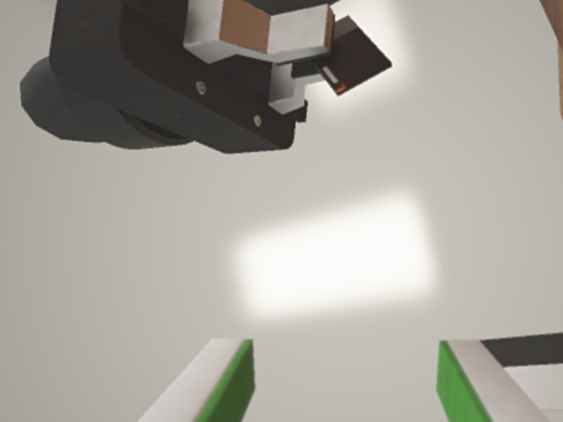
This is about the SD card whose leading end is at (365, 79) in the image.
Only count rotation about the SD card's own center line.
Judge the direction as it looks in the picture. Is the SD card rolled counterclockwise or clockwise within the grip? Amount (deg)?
Clockwise, 25°
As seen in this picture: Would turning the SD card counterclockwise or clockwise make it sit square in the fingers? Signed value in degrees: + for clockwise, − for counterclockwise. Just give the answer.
-25
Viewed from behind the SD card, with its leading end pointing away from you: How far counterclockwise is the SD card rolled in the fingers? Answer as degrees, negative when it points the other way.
25
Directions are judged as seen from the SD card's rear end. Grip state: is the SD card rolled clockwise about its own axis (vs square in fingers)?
No
